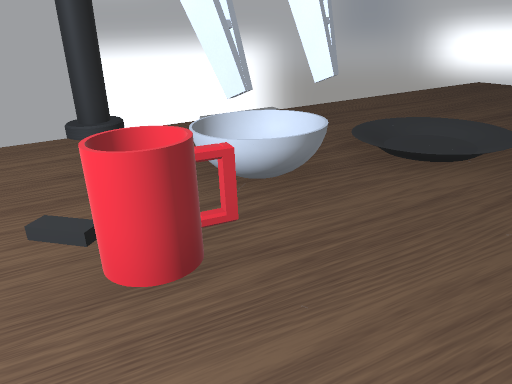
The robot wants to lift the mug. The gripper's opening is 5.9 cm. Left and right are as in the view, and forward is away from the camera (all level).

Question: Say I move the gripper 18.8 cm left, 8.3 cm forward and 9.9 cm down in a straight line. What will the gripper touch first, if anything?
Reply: The mug
